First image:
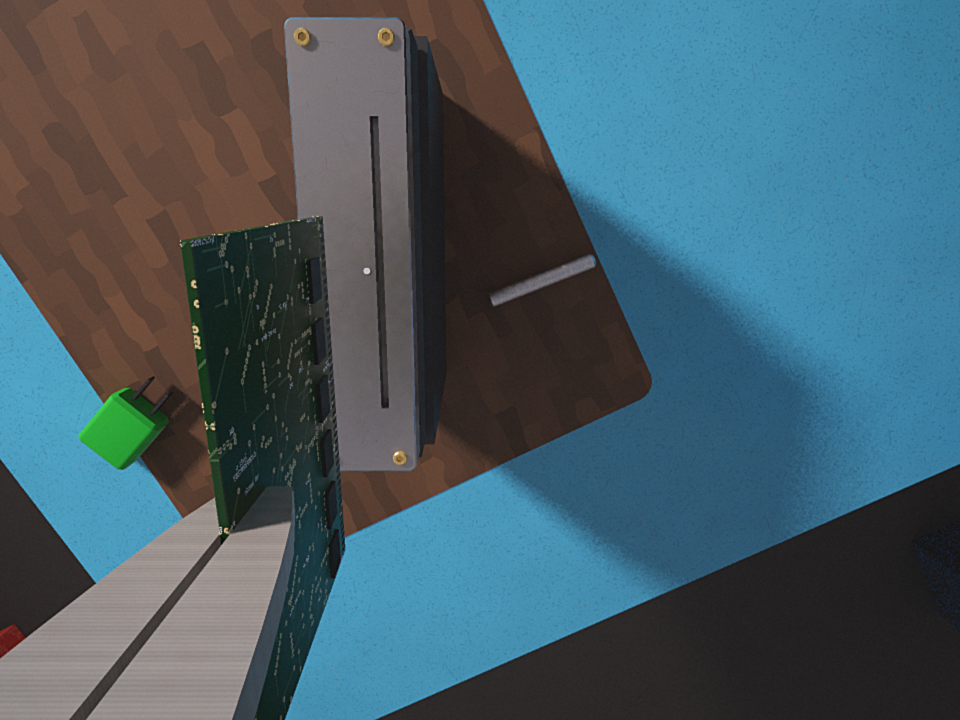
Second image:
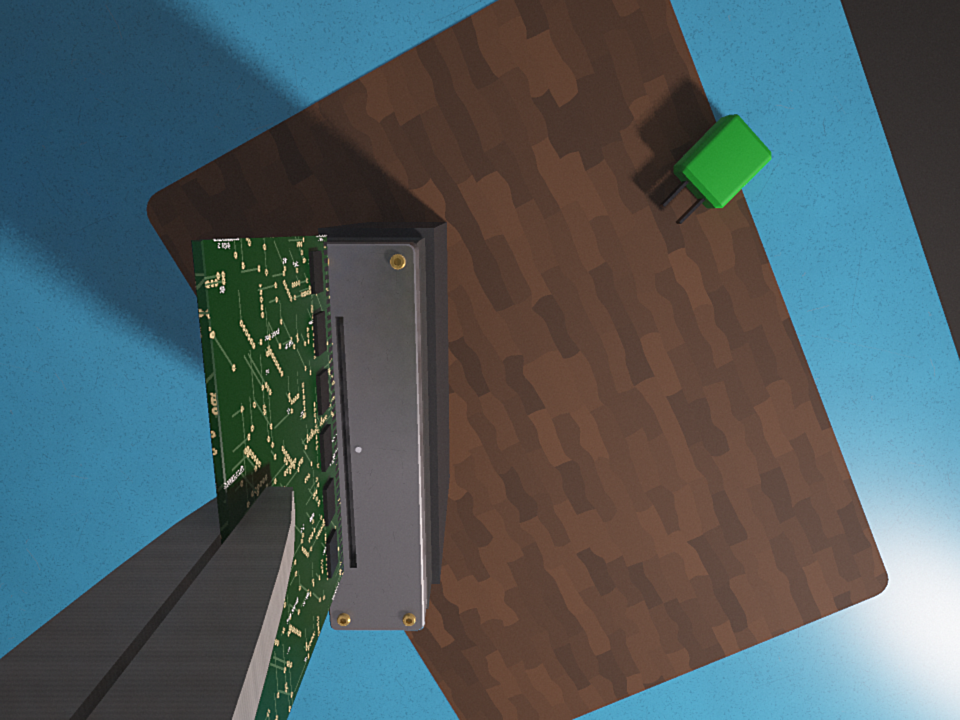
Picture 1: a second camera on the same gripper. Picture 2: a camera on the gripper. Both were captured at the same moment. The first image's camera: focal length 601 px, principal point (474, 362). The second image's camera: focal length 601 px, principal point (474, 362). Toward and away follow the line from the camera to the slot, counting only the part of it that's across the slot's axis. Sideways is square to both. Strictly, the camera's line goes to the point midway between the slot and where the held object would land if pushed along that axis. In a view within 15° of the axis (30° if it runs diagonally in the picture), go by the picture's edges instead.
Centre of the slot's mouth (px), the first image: (379, 270)
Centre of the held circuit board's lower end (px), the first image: (332, 396)
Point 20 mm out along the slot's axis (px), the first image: (369, 277)
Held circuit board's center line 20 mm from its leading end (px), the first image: (312, 425)
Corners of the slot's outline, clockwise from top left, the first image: (369, 120), (378, 120), (389, 404), (381, 404)
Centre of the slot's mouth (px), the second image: (346, 449)
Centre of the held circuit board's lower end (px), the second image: (333, 413)
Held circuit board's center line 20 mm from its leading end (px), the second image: (313, 439)
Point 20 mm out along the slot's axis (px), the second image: (333, 474)
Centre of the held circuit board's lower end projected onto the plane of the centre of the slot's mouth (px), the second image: (362, 370)
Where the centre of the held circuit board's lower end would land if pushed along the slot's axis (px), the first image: (362, 356)
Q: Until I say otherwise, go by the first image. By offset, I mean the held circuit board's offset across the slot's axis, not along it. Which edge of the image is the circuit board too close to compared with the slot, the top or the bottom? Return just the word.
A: bottom
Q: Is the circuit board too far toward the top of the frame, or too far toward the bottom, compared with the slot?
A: Too far toward the bottom
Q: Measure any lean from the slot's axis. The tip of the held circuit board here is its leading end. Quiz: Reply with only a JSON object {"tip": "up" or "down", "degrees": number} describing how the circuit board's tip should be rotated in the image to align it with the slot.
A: {"tip": "down", "degrees": 2}
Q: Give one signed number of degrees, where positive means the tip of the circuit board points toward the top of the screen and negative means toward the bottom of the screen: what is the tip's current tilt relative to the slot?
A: 2
